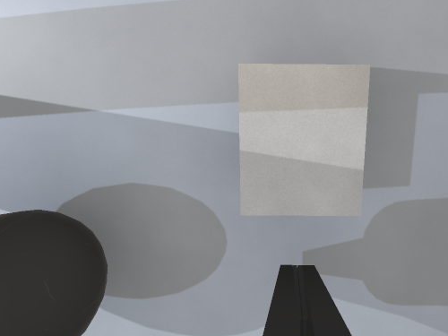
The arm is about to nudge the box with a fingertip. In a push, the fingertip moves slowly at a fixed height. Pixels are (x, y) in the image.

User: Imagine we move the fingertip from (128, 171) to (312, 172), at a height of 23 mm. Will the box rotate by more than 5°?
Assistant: Yes

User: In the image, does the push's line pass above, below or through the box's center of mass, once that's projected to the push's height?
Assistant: Below it

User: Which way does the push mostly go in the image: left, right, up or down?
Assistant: right
